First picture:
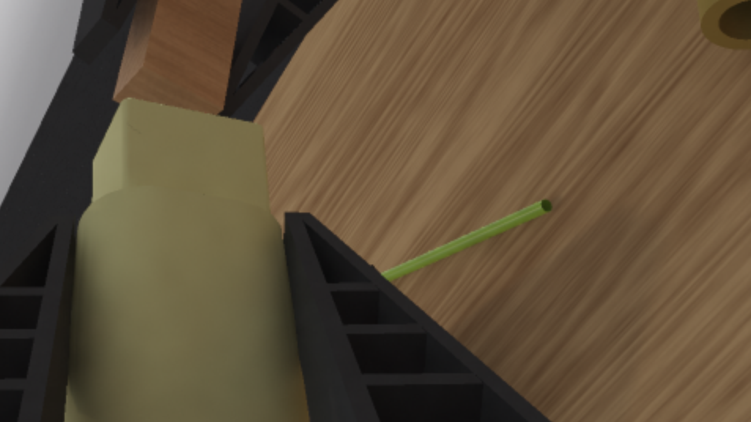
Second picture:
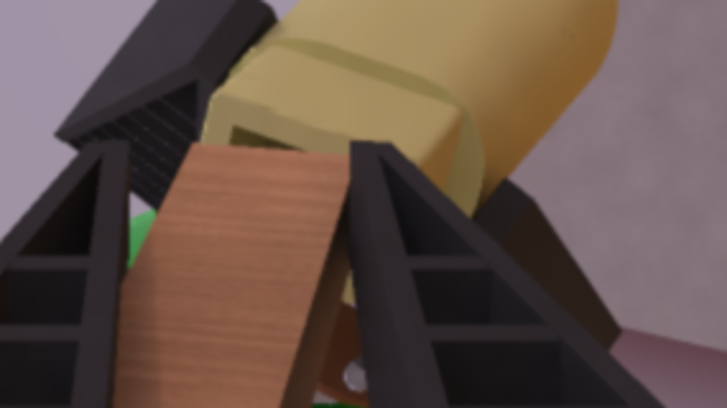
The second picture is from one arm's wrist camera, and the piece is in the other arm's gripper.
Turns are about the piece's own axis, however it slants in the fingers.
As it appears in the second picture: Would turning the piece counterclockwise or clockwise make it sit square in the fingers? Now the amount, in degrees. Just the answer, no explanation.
18° clockwise
